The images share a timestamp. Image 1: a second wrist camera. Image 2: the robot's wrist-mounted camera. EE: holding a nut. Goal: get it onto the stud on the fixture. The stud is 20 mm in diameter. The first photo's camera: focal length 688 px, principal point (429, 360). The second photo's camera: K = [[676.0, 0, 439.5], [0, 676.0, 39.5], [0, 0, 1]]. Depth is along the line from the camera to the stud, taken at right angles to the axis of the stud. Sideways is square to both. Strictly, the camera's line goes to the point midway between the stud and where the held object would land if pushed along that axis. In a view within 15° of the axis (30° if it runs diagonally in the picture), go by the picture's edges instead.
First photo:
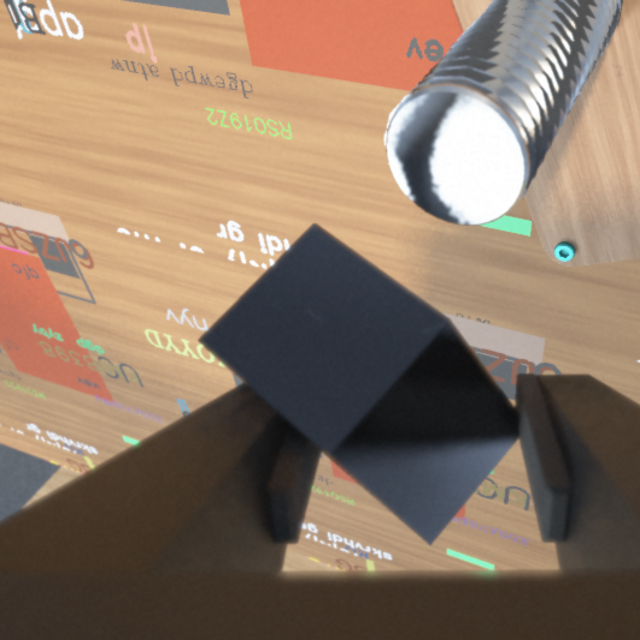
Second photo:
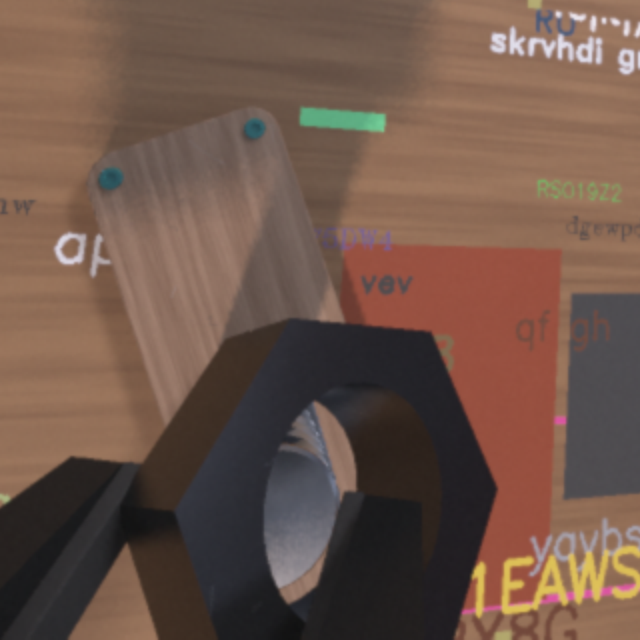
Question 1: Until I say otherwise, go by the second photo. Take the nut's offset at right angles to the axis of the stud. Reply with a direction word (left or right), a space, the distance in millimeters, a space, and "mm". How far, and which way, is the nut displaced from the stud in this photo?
right 1.5 mm

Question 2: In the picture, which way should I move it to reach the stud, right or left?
left

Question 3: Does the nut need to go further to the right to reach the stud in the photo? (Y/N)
N

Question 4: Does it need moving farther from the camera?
Yes.

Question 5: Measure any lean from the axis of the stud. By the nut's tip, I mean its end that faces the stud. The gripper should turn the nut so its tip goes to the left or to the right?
So the tip goes to the right.

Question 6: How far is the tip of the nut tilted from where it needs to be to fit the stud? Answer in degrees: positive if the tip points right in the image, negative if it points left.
-25.5°

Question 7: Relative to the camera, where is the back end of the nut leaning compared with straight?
Toward the camera

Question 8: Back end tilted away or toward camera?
toward
